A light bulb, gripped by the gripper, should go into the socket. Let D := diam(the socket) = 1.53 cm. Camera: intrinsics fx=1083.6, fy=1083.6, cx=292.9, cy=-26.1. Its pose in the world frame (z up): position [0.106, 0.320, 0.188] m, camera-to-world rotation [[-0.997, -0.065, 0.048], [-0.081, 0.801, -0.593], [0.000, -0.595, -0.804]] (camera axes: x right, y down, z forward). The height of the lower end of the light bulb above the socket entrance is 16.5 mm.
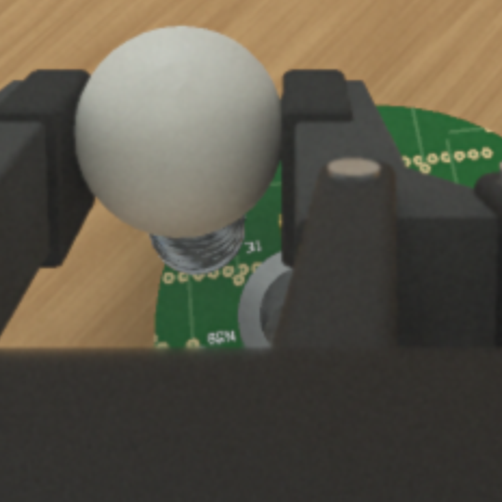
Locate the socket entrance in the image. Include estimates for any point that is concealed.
(309, 313)
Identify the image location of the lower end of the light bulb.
(198, 230)
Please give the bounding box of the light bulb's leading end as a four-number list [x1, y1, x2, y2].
[152, 188, 244, 275]
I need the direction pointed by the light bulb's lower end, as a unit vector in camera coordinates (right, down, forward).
[0.00, 0.60, 0.80]
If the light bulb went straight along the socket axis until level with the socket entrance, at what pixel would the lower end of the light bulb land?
(205, 273)
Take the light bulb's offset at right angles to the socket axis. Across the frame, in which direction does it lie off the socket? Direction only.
left
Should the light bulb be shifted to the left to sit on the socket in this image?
No
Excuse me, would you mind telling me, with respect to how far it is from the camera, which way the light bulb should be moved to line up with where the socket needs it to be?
Nearer the camera
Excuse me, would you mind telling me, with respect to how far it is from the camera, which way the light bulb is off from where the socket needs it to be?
Too far from the camera
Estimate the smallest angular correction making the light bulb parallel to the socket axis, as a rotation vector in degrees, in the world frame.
[0, 0, 0]
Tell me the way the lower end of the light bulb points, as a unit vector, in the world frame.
[0.00, 0.01, -1.00]
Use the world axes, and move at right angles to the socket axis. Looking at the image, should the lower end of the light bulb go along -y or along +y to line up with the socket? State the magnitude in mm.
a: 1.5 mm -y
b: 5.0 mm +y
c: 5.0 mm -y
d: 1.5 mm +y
b
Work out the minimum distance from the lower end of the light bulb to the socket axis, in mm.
17.4 mm
